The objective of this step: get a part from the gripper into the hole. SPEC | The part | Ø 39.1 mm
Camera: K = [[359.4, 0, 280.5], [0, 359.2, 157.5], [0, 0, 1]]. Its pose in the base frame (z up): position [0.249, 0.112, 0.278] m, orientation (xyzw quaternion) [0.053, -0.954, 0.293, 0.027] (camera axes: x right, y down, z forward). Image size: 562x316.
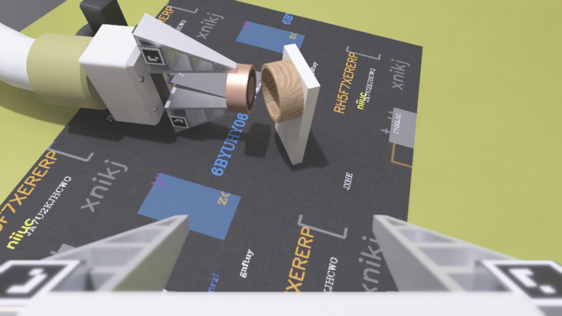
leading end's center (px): (251, 90)
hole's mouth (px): (270, 94)
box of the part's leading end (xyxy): [245, 65, 256, 114]
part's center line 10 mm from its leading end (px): (239, 88)
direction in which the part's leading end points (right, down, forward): [0.99, 0.12, -0.10]
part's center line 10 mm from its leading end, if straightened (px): (239, 92)
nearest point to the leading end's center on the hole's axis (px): (257, 96)
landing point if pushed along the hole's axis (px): (263, 87)
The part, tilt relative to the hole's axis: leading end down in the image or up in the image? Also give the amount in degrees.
18 deg down
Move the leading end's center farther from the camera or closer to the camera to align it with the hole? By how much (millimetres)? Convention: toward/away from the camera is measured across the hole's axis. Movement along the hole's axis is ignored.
Can't tell exactly from this view: probably between 26.0 mm closer and 14.0 mm closer. A closer look or another angle would help.
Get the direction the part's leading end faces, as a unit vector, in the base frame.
[-0.99, 0.07, 0.10]
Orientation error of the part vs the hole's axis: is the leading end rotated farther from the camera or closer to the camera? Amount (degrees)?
25 deg closer
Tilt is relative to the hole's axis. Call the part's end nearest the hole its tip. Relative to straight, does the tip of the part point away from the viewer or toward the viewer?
toward
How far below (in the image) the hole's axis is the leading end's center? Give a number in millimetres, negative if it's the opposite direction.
-6.2
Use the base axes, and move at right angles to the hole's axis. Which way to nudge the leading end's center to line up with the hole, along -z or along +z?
+z
